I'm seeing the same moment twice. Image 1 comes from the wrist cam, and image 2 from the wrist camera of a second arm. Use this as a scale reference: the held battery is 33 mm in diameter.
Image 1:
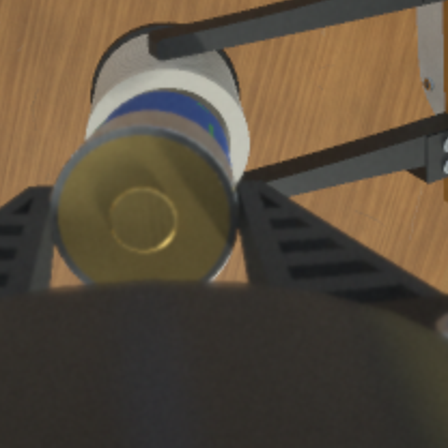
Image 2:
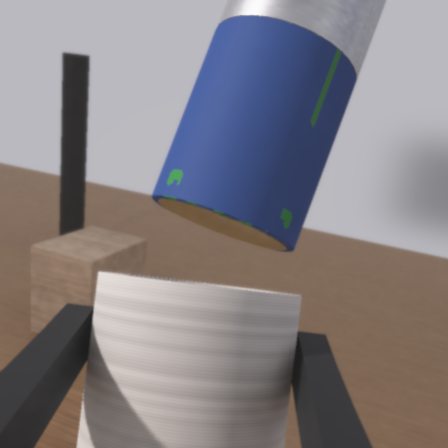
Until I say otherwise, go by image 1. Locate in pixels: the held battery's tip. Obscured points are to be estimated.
(161, 156)
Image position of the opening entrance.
(167, 147)
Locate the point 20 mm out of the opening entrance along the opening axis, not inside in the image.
(168, 179)
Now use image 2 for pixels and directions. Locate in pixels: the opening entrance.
(200, 283)
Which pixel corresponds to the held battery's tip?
(222, 226)
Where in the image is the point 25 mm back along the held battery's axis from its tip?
(261, 120)
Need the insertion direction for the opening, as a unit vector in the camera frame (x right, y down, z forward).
[-0.12, 0.99, -0.02]
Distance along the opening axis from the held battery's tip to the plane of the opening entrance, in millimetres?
13.0 mm
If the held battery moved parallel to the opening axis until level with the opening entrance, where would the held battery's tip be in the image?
(214, 285)
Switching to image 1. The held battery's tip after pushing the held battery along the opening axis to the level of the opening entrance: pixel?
(161, 136)
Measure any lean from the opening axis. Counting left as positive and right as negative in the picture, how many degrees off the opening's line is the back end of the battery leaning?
3°
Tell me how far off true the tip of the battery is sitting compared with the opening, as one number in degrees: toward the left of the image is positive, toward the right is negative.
-3°
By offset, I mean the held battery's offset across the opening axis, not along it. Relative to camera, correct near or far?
Far
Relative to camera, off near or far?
Near
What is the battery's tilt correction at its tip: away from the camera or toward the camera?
The tip needs 14° toward the camera.
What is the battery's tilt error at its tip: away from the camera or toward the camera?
The tip is off by 14° away from the camera.
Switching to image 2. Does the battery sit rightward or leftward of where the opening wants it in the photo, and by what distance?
Rightward, 3.1 mm
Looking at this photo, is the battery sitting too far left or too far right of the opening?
It's sitting too far right.
